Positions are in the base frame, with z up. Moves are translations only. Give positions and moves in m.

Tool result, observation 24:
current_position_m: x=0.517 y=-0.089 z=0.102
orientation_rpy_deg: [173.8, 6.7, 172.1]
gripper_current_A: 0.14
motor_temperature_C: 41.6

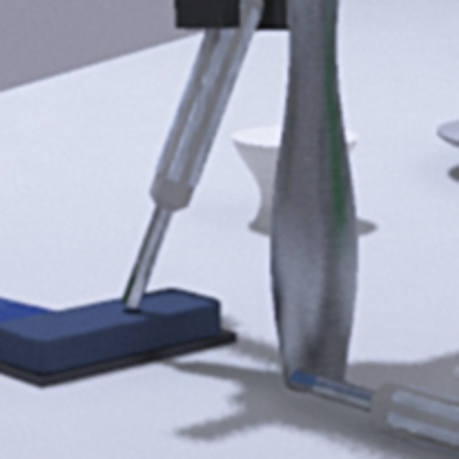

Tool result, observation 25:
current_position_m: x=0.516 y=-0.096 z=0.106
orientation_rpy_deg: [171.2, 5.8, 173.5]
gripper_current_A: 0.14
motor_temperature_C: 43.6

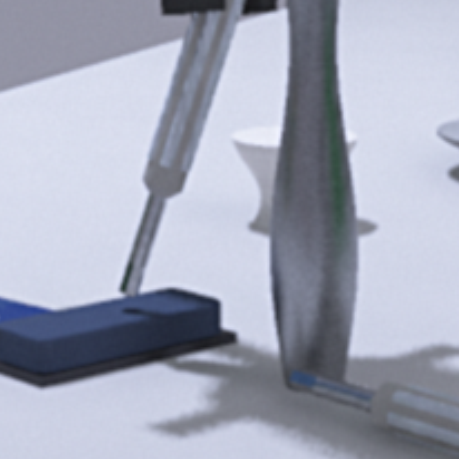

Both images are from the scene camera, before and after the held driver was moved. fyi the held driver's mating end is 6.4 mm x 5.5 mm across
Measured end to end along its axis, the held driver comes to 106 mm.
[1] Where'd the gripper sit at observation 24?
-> x=0.517 y=-0.089 z=0.102
